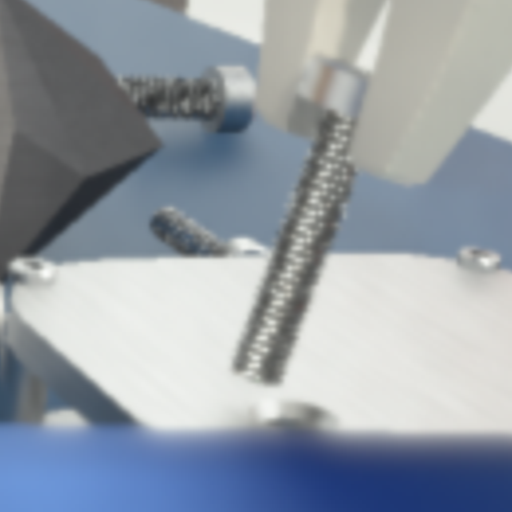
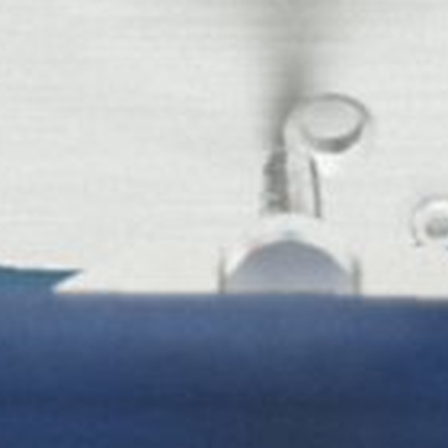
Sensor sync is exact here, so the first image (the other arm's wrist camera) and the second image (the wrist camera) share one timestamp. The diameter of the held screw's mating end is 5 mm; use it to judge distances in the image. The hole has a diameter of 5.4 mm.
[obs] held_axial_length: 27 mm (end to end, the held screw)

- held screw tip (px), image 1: [254, 377]
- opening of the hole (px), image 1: [294, 416]
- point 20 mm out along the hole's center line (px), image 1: [330, 183]
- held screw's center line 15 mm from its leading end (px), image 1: [316, 208]
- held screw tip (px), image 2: [291, 174]
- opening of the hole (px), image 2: [331, 134]
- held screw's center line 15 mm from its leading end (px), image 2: [290, 238]
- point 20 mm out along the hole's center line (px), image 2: [335, 274]
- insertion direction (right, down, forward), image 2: [0.01, -0.59, 0.81]
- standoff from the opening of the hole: 2.4 mm
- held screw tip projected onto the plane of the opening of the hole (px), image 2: [291, 159]
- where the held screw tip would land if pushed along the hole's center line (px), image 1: [250, 403]
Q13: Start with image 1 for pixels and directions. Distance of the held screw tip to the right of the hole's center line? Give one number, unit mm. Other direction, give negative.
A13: -3.8
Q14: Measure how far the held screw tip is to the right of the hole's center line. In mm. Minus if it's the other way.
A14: -3.8
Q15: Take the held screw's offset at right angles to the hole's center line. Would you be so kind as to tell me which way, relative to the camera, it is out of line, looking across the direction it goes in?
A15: Away from the camera
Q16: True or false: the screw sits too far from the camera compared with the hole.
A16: True
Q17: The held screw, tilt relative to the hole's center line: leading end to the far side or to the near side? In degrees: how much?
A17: near side, 7°
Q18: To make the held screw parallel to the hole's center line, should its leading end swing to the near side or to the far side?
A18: far side
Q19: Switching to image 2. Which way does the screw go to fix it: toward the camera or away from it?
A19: Toward the camera, 2.4 mm.
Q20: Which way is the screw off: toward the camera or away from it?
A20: Away from the camera, 2.4 mm.
